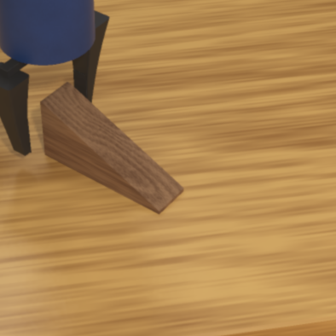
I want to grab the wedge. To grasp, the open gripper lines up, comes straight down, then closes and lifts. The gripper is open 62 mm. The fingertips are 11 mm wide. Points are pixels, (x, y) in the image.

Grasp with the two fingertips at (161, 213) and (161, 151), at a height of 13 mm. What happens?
A finger catches its edge, and pushes it aside.
